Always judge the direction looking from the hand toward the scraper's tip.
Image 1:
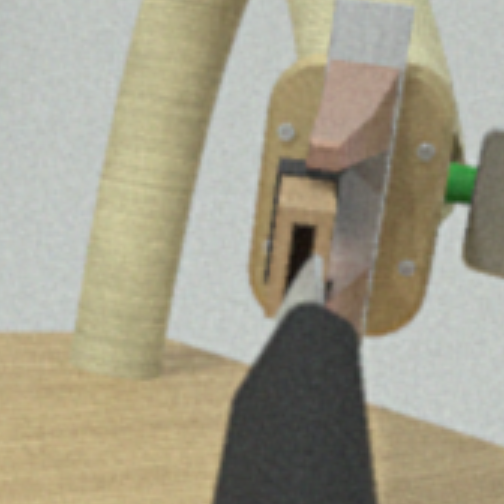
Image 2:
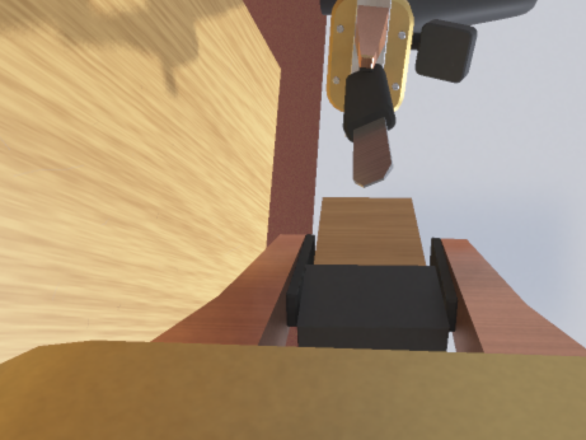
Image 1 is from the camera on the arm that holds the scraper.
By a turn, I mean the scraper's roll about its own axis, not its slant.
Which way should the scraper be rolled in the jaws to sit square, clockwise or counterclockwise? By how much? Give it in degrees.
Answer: counterclockwise, 29°
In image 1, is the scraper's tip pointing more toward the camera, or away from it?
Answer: away
